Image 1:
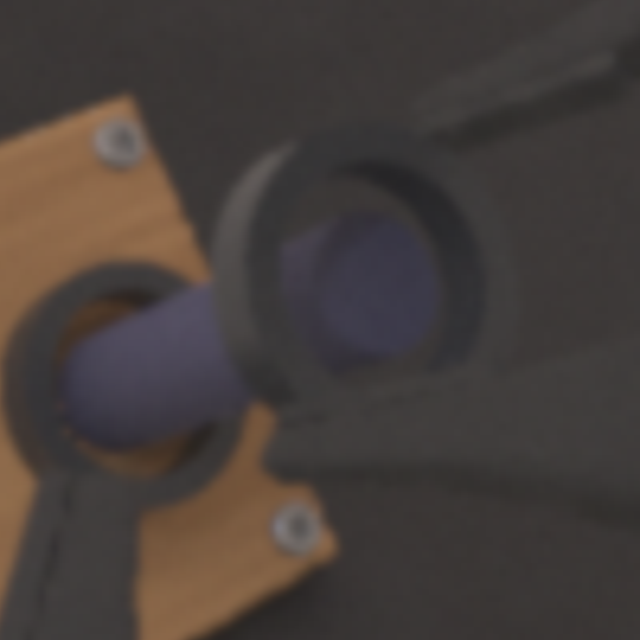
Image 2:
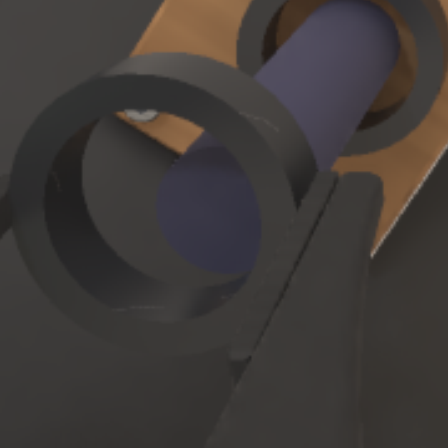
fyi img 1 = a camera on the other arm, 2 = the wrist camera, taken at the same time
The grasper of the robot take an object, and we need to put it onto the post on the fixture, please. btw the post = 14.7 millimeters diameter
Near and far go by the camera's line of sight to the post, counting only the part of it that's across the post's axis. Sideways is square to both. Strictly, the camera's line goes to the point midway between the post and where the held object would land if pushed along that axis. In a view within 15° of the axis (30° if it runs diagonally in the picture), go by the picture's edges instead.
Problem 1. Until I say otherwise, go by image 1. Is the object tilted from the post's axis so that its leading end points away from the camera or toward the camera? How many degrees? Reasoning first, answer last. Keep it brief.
If it were straight, the object would be seen about 36° from end-on
It's seen about 32° from end-on
Its tail end leans 36 - 32 = 4° toward the camera, so its leading end points away from the camera
Answer: Away, 4°
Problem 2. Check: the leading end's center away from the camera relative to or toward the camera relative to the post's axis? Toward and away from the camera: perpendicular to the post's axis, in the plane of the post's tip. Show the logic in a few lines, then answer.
Image 1: leading end at (347, 289), post at (377, 282)
Image 2: leading end at (184, 187), post at (224, 210)
Let g be the gap along the axis, d the offset away from image 1's camera, and s the offset downward in image 1
s ≈ -0.5 mm
In image 1 it looks -3.0 mm out along the axis: 0.6 g + 0.8 d = -3.0
In image 2 it looks -4.8 mm across the axis (right is positive): 1.0 d + 0.01 s = -4.8
Solving: g = 1.4 mm, d = -4.8 mm
Answer: Toward
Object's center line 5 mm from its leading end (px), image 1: (373, 281)
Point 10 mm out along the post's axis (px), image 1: (434, 258)
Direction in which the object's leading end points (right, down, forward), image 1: [-0.49, 0.25, 0.83]
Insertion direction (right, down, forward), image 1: [-0.53, 0.32, 0.79]
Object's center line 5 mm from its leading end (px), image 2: (162, 207)
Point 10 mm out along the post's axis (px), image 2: (191, 253)
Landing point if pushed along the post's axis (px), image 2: (189, 182)
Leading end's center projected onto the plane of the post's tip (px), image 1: (339, 293)
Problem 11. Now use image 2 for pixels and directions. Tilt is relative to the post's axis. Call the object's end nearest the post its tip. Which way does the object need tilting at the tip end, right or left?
Left
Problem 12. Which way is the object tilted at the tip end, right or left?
Right
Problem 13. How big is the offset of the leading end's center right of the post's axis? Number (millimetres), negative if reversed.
-4.8
